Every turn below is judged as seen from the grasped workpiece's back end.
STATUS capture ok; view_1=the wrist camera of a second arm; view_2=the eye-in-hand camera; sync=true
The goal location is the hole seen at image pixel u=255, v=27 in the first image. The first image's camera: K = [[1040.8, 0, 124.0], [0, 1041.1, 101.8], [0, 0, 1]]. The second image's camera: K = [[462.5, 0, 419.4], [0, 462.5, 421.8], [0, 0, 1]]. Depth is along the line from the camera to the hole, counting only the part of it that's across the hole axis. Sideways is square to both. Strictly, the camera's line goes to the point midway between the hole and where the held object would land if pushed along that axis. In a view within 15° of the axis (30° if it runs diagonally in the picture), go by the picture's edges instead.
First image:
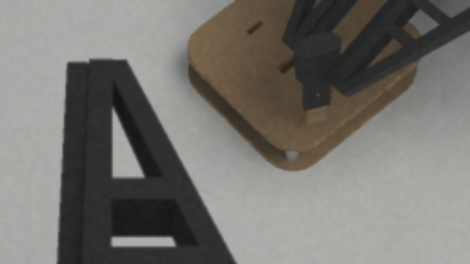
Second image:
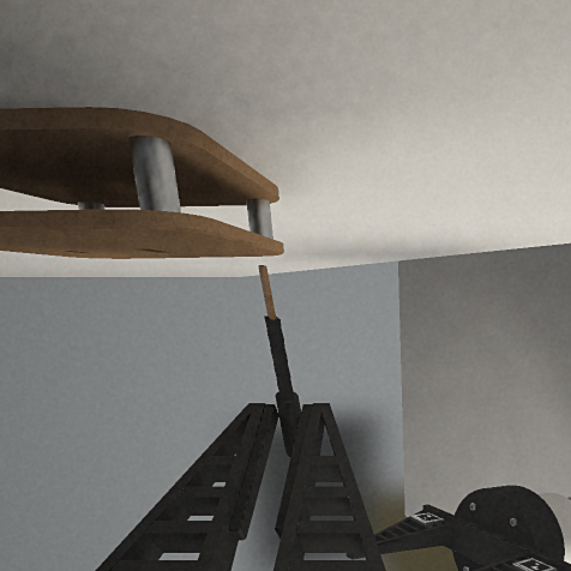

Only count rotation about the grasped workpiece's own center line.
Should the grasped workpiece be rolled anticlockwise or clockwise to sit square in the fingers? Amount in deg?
28 deg anticlockwise

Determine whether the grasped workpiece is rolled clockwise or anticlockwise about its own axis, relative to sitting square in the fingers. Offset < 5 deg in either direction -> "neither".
Clockwise
